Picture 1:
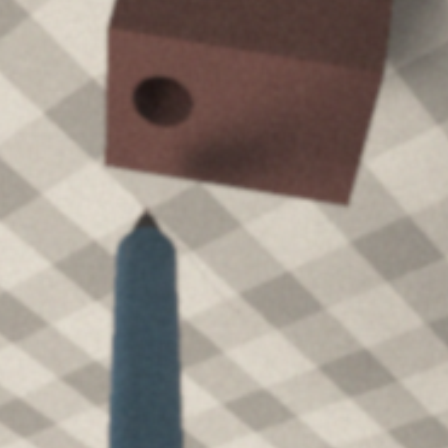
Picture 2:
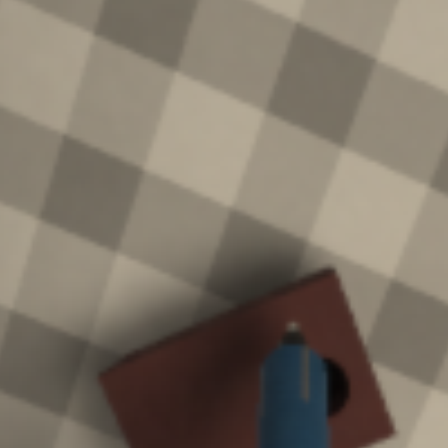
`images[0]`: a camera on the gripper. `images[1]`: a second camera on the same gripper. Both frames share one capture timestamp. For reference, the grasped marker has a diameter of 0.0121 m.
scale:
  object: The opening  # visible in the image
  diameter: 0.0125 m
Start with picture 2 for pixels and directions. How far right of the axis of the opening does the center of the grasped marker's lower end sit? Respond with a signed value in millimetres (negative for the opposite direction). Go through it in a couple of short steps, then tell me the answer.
Leading end at (293, 325), opening at (319, 388)
Gap along the axis ≈ 15.0 mm
Pushed straight in, it lands at (293, 320)
Its miss has a component of 25.9 px left
Scale that way ≈ 4.87 px/mm
Offset = 25.9 / 4.87 = 5.3 mm
Answer: -5.3
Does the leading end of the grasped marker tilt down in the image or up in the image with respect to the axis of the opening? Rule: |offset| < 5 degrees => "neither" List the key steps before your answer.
Leading end at (293, 325)
30 mm back along its center line: (293, 403)
If it were straight, that would be at (292, 337)
The difference has a component of 67.3 px down in the image
At about 6.02 px/mm, that's 67.3 / 6.02 = 11.2 mm
Its back end leans asin(11.2 / 30) = 22° that way, so its leading end points up in the image
Answer: Up
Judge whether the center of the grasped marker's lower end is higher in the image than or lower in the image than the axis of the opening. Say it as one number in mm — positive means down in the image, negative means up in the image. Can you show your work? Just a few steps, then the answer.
Leading end at (293, 325), opening at (319, 388)
Gap along the axis ≈ 15.0 mm
Pushed straight in, it lands at (293, 320)
Its miss has a component of 68.3 px up in the image
Scale that way ≈ 5.09 px/mm
Offset = 68.3 / 5.09 = 13.4 mm
Answer: -13.4
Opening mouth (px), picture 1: (162, 101)
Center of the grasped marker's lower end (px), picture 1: (146, 209)
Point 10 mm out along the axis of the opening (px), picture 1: (154, 137)
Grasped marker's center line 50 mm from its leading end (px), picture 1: (146, 339)
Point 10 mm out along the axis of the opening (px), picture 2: (320, 394)
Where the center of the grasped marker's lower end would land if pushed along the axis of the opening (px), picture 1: (158, 157)
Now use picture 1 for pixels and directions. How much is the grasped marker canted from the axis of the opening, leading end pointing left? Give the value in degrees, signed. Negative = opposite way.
6
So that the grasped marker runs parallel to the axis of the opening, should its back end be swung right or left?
Left
